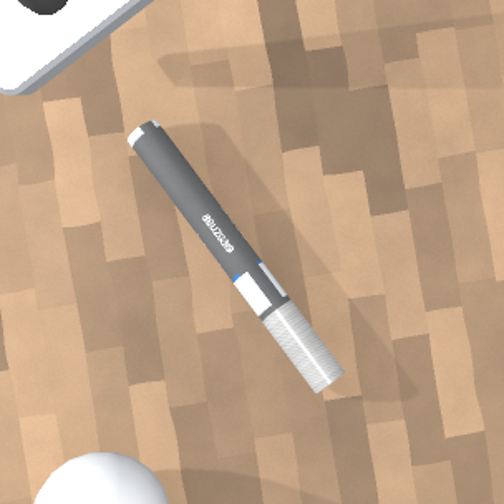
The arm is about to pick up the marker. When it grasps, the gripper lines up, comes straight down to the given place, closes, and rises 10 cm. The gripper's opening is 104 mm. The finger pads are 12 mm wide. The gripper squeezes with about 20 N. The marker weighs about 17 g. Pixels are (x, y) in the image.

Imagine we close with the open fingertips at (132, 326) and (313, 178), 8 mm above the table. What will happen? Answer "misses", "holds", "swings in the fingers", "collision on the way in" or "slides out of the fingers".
holds
